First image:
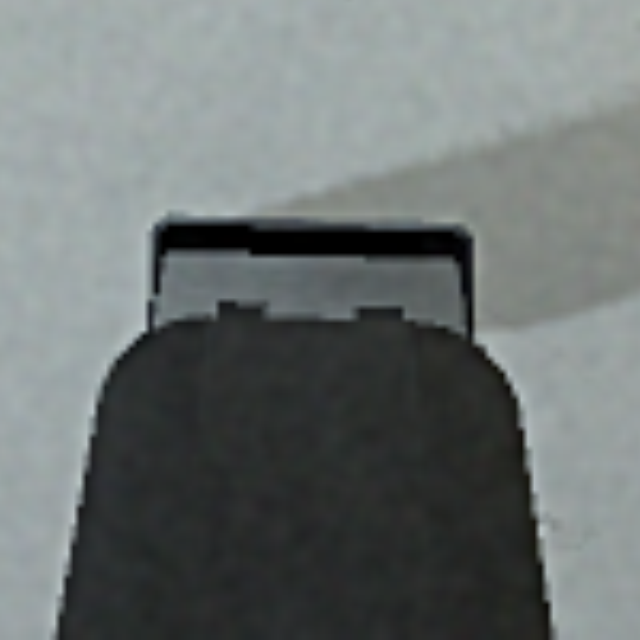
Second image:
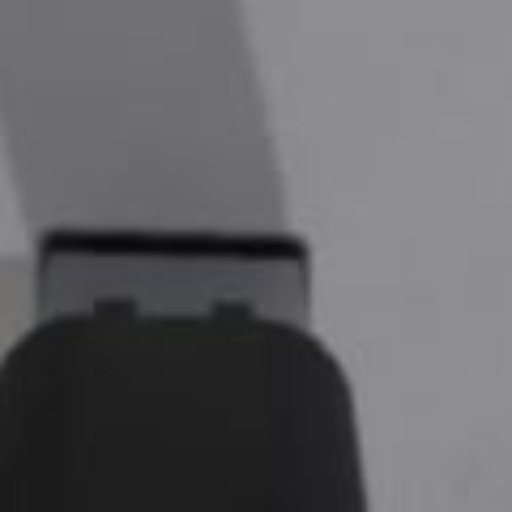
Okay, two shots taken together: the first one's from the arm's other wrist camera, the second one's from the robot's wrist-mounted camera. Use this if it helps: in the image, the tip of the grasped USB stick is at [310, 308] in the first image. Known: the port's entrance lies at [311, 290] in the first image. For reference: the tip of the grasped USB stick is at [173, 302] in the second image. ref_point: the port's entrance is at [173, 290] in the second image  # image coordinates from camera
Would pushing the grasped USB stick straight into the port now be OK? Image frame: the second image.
Yes. It's lined up and straight, so slide it straight in.
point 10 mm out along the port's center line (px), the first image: [309, 405]
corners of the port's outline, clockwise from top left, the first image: [157, 222], [467, 231], [465, 358], [155, 349]
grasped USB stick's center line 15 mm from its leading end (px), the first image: [307, 495]
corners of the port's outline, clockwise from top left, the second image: [42, 232], [305, 240], [304, 348], [40, 340]
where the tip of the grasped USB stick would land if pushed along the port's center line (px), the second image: [173, 288]
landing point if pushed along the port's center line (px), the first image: [310, 293]

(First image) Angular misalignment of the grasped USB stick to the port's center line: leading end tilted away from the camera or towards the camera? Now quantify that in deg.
0°
